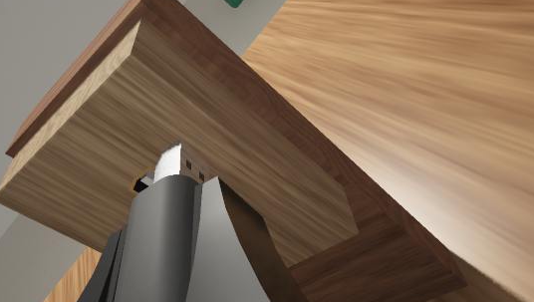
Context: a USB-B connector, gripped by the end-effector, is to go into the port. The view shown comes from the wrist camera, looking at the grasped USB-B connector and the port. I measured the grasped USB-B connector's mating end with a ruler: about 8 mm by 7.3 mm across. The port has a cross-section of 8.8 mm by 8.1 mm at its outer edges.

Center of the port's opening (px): (153, 187)
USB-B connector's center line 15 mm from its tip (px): (177, 220)
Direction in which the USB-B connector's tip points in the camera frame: [-0.02, -0.57, 0.82]
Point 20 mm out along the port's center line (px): (142, 261)
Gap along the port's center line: 10.4 mm
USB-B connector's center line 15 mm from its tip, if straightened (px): (175, 226)
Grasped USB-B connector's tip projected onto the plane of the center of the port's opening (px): (183, 126)
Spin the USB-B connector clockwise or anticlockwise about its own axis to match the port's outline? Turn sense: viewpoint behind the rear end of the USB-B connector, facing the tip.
Anticlockwise
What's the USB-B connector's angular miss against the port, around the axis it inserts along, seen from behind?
7 degrees clockwise
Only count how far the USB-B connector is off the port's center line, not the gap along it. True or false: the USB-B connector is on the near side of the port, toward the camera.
True
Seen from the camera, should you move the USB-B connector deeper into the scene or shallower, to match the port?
Deeper
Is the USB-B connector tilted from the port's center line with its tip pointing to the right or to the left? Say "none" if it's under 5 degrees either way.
none
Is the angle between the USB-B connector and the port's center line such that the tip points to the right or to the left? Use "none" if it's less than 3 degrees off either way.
none
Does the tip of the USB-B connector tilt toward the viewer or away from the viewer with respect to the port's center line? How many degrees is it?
5 degrees away
